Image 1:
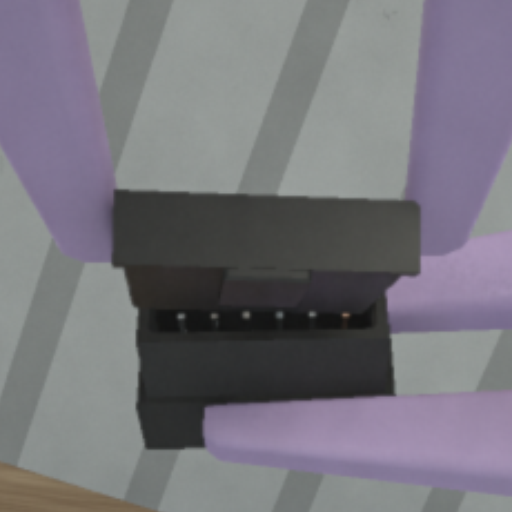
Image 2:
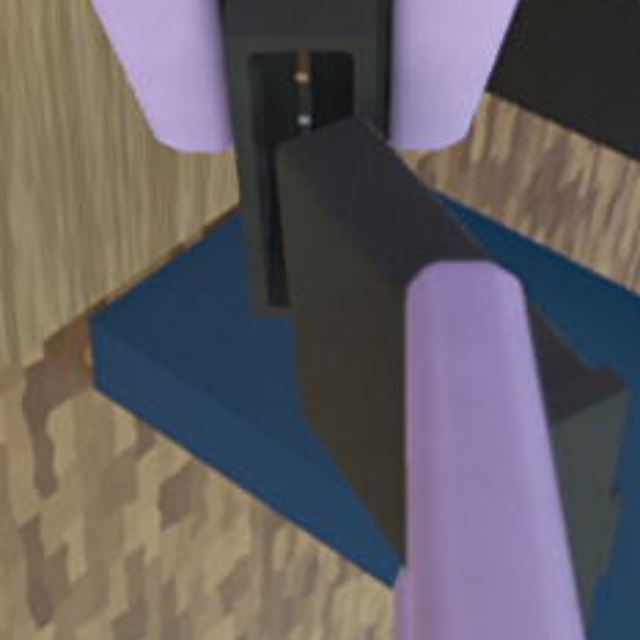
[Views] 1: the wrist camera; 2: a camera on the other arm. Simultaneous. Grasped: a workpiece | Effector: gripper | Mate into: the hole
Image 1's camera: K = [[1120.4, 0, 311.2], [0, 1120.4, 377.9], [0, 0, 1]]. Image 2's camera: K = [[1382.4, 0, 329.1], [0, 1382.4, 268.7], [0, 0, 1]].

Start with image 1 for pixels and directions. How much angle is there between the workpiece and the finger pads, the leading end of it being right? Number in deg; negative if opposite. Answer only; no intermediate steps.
-6
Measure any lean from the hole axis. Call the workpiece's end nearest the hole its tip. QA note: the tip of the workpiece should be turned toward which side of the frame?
Right
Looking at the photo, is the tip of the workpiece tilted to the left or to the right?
To the left.
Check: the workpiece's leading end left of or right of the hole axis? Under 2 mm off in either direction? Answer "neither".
neither
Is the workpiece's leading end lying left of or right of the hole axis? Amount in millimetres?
left, 1.4 mm
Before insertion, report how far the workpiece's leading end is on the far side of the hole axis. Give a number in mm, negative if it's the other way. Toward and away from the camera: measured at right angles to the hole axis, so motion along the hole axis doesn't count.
-1.5
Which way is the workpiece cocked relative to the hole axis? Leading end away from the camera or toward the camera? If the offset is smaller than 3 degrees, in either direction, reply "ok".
away
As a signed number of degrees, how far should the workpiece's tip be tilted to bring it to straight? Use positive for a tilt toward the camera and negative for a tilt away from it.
+29°
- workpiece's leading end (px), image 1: (249, 284)
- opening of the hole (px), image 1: (262, 307)
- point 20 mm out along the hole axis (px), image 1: (256, 198)
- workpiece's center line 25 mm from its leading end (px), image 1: (266, 239)
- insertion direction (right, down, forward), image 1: [0.00, 0.56, 0.83]
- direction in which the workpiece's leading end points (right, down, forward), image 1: [-0.12, 0.10, 0.99]
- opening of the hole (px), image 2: (306, 193)
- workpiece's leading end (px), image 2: (327, 275)
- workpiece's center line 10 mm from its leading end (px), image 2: (397, 366)
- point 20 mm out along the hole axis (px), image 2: (302, 422)
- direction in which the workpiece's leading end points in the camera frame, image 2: [-0.47, -0.62, 0.63]
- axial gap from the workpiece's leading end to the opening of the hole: 6.8 mm
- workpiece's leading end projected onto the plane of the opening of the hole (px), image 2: (328, 204)
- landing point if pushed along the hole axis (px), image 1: (252, 318)
